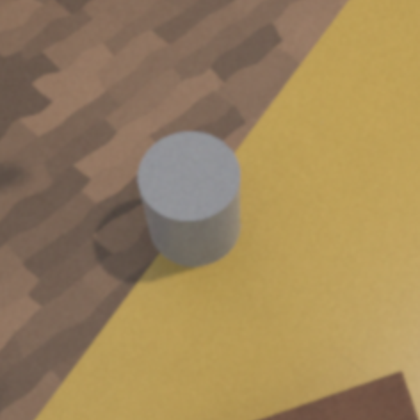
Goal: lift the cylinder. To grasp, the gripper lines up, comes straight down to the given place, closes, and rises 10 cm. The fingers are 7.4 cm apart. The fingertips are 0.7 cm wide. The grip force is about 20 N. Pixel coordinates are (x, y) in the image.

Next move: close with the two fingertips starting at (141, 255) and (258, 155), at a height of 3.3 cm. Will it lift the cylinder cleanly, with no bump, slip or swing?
Yes.
